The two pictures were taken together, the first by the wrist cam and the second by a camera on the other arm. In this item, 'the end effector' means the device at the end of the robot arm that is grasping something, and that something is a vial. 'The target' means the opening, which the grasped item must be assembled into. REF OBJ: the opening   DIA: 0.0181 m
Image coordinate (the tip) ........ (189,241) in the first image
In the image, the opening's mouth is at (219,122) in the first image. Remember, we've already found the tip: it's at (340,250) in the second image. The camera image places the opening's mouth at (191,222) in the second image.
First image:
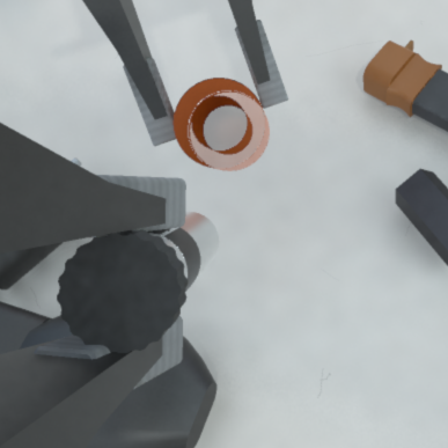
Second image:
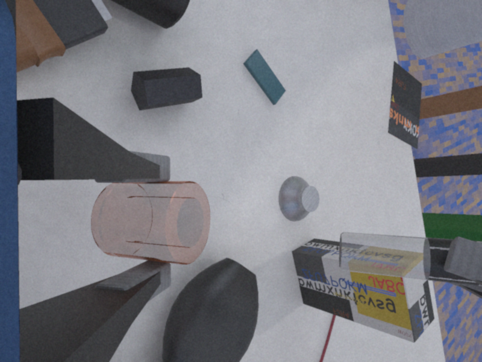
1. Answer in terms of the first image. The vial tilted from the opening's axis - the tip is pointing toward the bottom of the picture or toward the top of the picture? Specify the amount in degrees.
3° up
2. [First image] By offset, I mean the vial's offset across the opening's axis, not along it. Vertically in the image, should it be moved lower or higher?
Higher
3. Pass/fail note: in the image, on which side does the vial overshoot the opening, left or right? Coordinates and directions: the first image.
Left
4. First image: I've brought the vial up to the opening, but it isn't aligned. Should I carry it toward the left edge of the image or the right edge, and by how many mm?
The right edge, 1 mm
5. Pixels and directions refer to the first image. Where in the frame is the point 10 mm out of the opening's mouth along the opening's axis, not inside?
(215,119)
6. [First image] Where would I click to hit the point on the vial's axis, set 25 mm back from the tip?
(168,256)
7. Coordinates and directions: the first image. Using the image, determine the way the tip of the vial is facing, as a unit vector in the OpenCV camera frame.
[-0.05, -0.03, 1.00]
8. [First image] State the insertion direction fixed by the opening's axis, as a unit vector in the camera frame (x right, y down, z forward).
[-0.05, 0.01, 1.00]
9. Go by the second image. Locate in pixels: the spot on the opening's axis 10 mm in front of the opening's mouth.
(215,223)
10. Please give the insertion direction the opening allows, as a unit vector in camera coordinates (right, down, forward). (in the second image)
[-0.92, 0.00, 0.39]
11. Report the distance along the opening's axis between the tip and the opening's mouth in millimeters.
48 mm
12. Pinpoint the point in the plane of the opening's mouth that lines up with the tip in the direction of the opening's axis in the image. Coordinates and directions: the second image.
(229,241)
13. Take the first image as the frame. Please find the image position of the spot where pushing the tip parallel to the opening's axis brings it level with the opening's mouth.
(214,228)
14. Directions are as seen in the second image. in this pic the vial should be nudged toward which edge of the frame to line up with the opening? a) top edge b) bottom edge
a
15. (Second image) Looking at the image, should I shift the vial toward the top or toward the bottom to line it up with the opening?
Shift it toward the top of the image.
